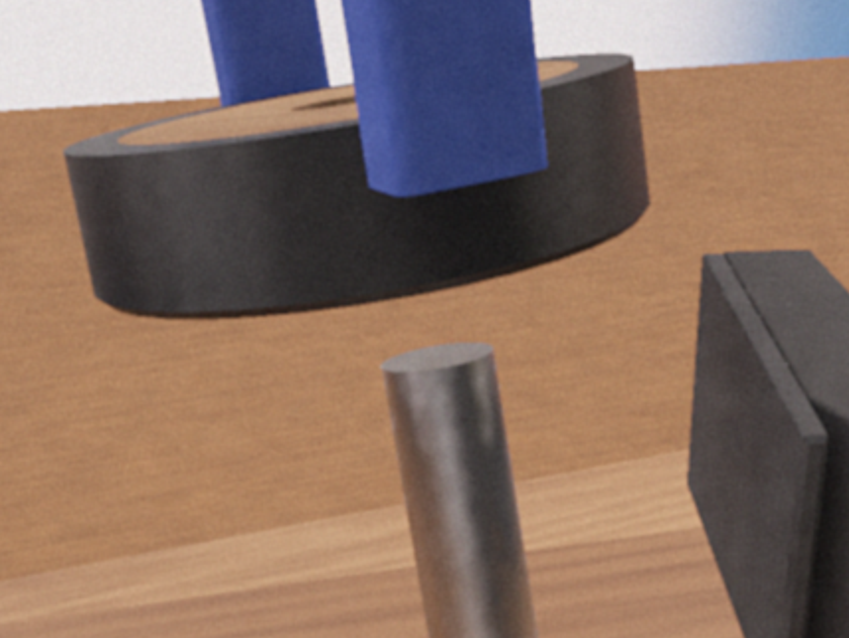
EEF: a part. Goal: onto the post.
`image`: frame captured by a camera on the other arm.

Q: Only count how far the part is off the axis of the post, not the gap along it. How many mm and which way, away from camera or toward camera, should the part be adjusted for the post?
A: 8.6 mm toward the camera.
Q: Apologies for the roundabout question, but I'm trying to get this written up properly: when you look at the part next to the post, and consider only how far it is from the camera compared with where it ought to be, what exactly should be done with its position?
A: Move it closer to the camera
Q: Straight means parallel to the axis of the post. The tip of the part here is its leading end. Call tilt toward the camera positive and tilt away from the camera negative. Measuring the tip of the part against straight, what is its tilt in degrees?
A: -3°
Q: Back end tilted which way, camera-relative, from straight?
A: Toward the camera.
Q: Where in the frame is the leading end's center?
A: [370, 248]
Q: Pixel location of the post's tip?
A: [437, 356]
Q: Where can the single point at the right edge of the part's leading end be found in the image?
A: [645, 204]
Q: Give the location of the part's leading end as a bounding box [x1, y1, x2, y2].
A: [94, 191, 650, 323]
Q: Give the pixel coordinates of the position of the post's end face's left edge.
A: [381, 366]
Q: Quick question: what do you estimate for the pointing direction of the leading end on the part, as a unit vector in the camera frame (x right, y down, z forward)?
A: [0.16, 0.95, 0.26]
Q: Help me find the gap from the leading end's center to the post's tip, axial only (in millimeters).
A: 7.7 mm
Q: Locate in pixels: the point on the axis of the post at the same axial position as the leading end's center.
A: [420, 255]
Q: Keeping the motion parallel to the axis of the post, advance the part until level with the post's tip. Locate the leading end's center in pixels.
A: [387, 343]
